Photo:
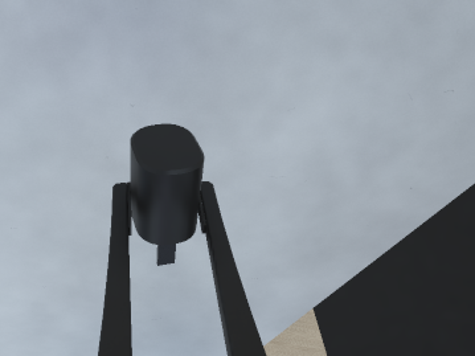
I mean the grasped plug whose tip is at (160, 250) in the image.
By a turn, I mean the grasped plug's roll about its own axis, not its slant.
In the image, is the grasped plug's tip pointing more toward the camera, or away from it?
away
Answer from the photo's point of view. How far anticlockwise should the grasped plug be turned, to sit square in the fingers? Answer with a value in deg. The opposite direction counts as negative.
-10.9
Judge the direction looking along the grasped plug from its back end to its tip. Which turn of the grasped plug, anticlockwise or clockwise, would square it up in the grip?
clockwise
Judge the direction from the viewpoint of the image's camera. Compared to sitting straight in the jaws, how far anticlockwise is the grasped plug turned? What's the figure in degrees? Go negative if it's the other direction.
10.9
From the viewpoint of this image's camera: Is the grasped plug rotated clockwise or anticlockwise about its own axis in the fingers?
anticlockwise
